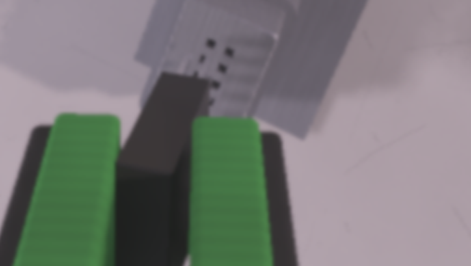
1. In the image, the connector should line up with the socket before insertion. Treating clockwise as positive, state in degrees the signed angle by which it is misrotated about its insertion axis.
-18°

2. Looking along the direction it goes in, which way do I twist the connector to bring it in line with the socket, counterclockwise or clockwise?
Twist it 18° clockwise.
